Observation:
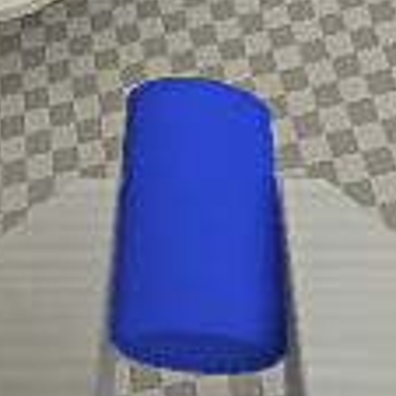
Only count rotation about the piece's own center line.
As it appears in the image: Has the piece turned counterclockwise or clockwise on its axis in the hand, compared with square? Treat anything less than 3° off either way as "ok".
Clockwise

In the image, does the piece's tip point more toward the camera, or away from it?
Away
